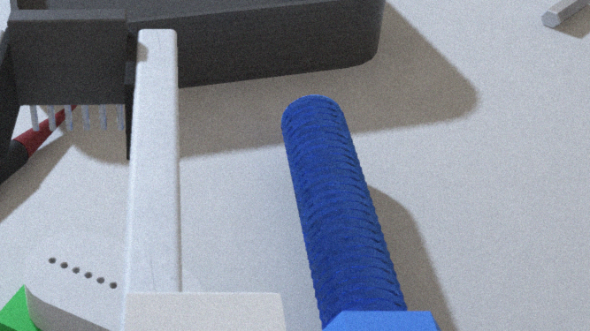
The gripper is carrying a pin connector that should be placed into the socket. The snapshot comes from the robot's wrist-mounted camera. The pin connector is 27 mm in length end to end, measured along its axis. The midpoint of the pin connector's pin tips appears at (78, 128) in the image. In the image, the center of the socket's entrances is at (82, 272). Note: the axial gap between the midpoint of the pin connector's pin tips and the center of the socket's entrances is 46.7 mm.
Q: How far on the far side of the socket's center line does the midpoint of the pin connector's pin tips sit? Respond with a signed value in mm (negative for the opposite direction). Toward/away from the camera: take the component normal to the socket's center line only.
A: -5

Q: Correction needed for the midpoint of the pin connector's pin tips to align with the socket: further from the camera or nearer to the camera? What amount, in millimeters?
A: Further, 5 mm

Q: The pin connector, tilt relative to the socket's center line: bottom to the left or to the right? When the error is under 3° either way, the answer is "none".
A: none

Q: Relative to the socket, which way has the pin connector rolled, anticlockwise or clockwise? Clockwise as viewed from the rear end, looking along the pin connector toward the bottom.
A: Anticlockwise

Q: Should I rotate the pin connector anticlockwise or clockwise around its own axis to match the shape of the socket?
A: Clockwise

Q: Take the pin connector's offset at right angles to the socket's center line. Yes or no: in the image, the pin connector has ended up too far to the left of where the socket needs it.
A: No

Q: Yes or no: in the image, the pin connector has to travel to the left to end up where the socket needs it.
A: Yes
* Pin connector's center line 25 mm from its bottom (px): (68, 23)
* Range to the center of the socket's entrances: 19.6 cm
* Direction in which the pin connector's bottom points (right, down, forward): [0.01, 0.84, 0.55]
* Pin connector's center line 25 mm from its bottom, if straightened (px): (70, 22)
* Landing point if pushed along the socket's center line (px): (90, 286)
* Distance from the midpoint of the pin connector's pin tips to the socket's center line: 5 mm
